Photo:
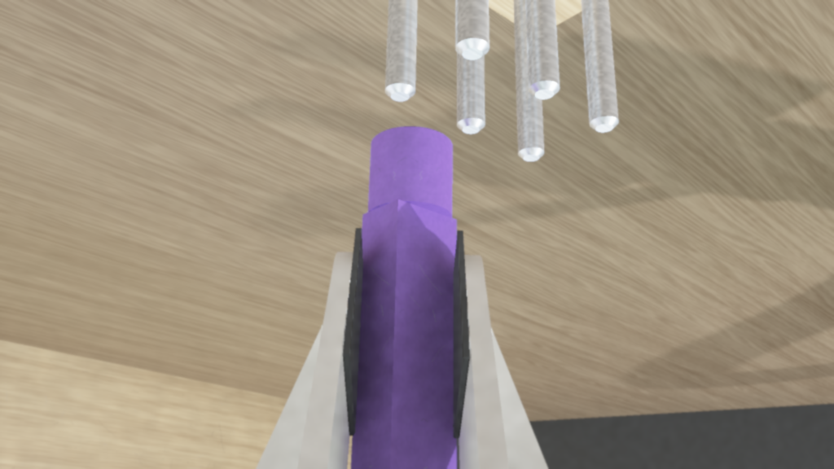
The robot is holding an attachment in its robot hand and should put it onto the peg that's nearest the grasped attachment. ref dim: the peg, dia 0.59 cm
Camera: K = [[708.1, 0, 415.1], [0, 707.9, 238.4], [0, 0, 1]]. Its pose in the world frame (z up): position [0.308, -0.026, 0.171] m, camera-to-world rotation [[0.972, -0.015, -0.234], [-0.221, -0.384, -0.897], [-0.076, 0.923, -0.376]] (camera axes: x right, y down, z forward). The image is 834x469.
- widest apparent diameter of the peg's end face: 18 px
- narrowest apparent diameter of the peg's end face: 9 px
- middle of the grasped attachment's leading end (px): (411, 144)

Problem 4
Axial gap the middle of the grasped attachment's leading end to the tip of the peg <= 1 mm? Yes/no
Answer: no
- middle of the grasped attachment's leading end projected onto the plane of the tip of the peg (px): (412, 103)

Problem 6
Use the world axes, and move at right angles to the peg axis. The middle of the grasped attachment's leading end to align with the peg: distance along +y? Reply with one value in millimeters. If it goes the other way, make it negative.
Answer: 3

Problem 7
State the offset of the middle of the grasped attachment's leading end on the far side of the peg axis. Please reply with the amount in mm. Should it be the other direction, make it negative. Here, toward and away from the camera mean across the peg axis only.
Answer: 3

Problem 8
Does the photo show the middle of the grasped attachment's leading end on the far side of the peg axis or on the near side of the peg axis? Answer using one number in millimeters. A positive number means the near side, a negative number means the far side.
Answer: -3
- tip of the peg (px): (399, 96)
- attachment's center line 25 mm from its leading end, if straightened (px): (408, 268)
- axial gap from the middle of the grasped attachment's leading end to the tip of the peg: 9 mm
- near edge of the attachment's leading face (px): (412, 125)

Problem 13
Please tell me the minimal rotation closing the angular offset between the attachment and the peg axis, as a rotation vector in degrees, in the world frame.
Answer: [0, 0, 0]

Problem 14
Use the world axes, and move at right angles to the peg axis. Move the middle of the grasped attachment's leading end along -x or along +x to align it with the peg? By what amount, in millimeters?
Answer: -x, 2 mm
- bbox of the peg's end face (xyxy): [390, 91, 409, 101]

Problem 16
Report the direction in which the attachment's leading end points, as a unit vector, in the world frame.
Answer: [-0.04, 0.06, -1.00]
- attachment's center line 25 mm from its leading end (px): (408, 268)
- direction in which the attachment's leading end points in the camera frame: [0.02, -0.94, 0.33]

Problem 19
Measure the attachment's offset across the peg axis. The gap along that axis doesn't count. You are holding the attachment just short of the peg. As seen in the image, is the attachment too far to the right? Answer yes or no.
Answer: Yes

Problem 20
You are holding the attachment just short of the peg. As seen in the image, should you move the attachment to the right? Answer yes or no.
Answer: No

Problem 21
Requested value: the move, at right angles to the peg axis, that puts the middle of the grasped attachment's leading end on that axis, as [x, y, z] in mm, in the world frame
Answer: [-1.8, 3.2, 0.3]
